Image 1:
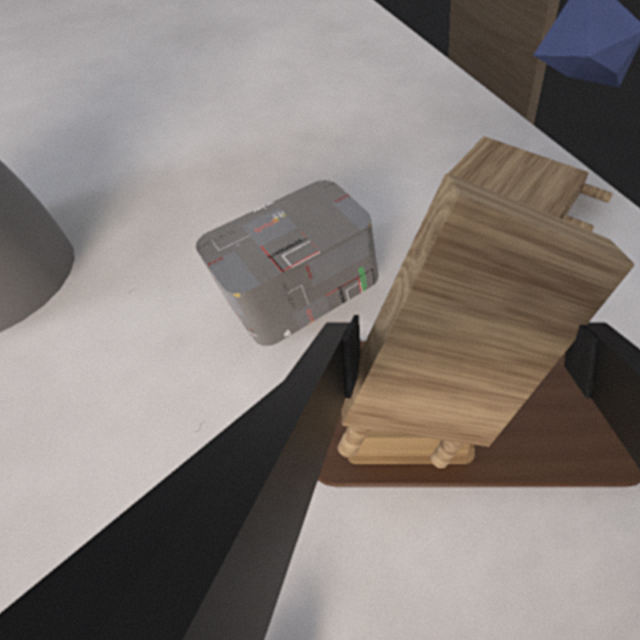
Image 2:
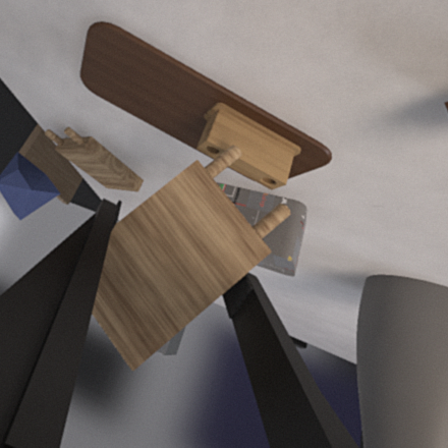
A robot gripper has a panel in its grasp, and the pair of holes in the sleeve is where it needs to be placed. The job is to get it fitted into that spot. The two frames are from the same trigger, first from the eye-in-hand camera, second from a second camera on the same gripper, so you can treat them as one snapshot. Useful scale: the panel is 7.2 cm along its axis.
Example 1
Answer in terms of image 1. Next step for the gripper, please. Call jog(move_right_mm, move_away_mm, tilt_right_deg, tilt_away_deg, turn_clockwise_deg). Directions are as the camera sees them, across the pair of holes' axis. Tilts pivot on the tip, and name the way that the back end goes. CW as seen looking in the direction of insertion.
jog(5.3, 11.8, -27, -16, 6)
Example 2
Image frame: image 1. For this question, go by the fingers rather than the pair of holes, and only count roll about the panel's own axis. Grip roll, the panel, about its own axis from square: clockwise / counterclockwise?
counterclockwise
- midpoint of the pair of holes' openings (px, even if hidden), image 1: (409, 421)
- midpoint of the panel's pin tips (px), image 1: (394, 456)
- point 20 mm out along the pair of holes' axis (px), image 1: (407, 390)
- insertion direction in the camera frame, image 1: [0.00, 0.58, 0.81]
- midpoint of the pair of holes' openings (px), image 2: (240, 166)
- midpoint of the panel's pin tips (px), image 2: (261, 178)
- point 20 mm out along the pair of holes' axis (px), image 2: (225, 212)
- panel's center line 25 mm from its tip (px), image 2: (207, 223)
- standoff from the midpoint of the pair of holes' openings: 6.9 mm
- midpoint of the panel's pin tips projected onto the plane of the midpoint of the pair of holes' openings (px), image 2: (266, 161)
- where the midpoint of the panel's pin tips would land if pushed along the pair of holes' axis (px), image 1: (395, 464)
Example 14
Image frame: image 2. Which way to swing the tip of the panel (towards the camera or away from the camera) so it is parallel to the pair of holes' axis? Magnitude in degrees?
7° away
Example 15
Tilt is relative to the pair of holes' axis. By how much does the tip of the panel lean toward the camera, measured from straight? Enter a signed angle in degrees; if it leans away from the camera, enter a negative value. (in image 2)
7°
